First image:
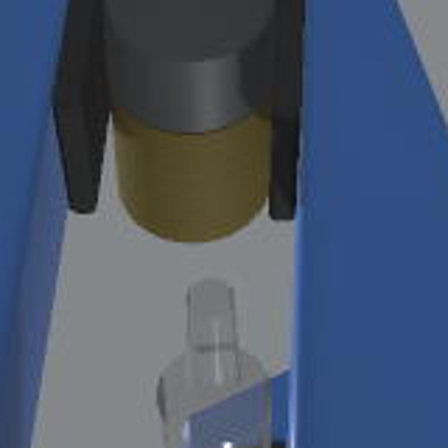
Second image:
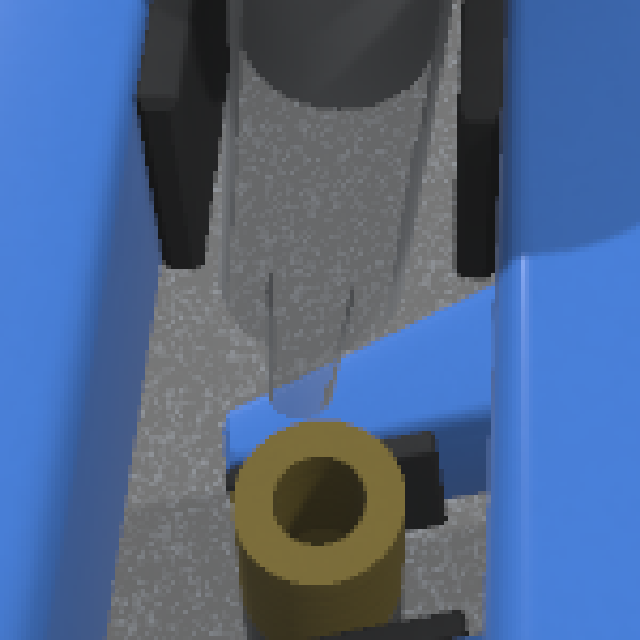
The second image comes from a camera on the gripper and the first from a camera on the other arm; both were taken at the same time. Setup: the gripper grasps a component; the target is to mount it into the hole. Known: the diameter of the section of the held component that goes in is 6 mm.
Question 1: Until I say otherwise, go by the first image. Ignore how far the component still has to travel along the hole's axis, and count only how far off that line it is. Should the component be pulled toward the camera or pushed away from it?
pulled
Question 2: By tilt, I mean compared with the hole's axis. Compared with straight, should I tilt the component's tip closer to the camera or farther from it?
Closer to the camera.
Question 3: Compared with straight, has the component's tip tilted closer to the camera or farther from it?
Farther from the camera.
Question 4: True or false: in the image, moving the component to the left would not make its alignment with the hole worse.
True
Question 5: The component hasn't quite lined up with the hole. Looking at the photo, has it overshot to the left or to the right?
It has overshot to the right.
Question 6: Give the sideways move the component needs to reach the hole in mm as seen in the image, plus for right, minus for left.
-1.2 mm
